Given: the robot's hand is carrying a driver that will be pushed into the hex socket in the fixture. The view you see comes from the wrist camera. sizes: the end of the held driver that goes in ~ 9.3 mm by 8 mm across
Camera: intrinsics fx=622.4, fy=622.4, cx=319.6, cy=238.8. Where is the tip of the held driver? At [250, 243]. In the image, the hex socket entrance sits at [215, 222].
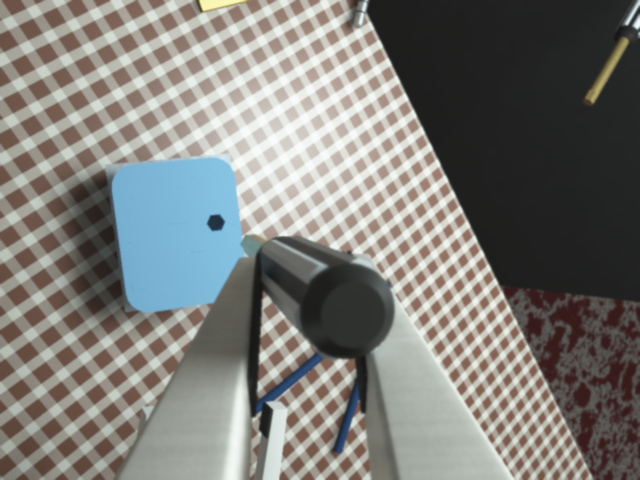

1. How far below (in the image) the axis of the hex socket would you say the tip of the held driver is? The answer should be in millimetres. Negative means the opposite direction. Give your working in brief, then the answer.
Tip at [250, 243], hex socket at [215, 222]
Gap along the axis ≈ 71.1 mm
Pushed straight in, it lands at [228, 234]
Its miss has a component of 12.0 px toward the bottom of the picture
Scale that way ≈ 1.89 px/mm
Offset = 12.0 / 1.89 = 6.3 mm
So: 6.3

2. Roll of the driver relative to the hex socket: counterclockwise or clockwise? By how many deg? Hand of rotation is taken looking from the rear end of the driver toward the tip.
5° clockwise

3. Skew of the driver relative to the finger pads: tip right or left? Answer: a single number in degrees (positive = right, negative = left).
-12

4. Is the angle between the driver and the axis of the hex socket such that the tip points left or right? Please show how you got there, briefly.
Tip at [250, 243]
50 mm back along its center line: [269, 256]
If it were straight, that would be at [275, 253]
The difference has a component of 5.9 px left
At about 2.87 px/mm, that's 5.9 / 2.87 = 2.1 mm
Its rear end leans asin(2.1 / 50) = 2° that way, so its tip points right
So: right

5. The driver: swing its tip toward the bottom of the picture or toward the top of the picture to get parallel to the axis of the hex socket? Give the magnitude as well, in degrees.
1° down

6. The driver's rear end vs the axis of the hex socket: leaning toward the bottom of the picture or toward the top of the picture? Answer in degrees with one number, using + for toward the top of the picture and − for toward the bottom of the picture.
-1
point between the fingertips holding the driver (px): [304, 270]
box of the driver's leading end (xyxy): [242, 235, 259, 252]
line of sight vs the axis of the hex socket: 7°
